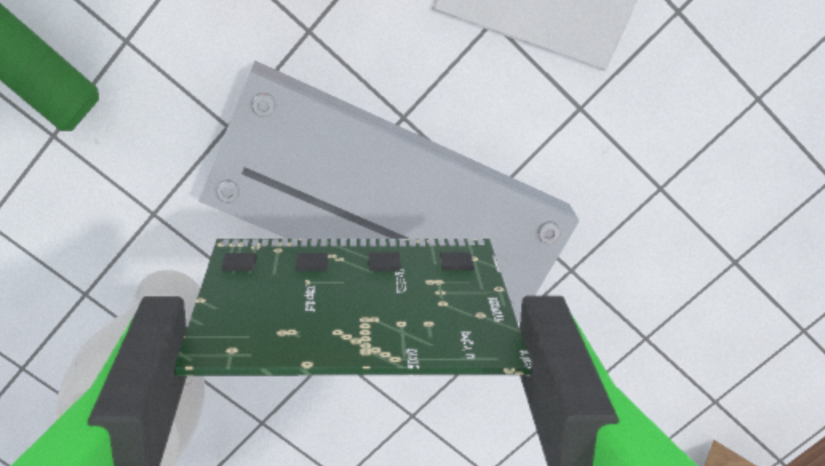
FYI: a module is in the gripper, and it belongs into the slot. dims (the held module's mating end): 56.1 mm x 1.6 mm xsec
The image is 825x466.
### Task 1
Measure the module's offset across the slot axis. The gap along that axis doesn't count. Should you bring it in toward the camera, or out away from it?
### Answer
Out away from it
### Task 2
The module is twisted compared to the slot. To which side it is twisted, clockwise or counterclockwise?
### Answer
Counterclockwise
